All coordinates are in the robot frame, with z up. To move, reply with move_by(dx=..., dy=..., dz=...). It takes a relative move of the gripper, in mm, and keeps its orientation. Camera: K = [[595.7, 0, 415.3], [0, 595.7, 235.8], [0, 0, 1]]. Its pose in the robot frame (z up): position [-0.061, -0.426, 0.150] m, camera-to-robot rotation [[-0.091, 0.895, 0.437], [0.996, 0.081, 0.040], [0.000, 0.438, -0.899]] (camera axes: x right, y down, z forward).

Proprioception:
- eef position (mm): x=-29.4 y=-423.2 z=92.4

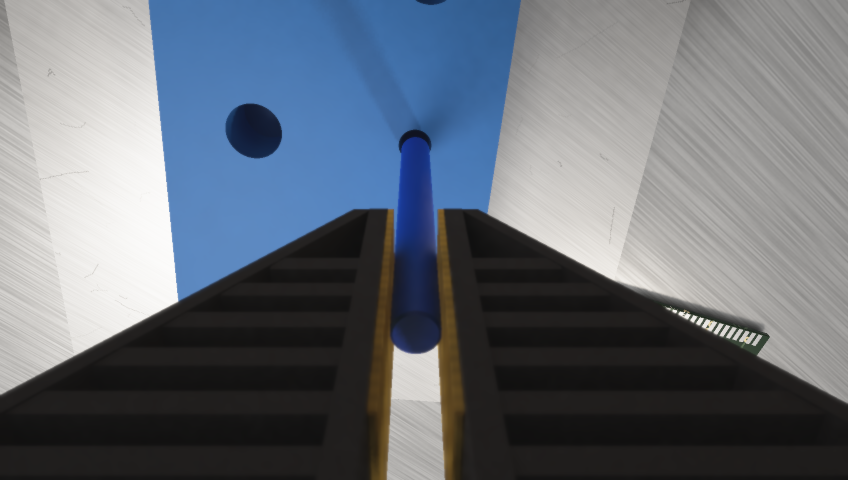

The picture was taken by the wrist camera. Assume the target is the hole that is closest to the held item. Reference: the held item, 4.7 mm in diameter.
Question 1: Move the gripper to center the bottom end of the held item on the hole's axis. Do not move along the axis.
move_by(dx=-0.2, dy=-0.1, dz=0.0)
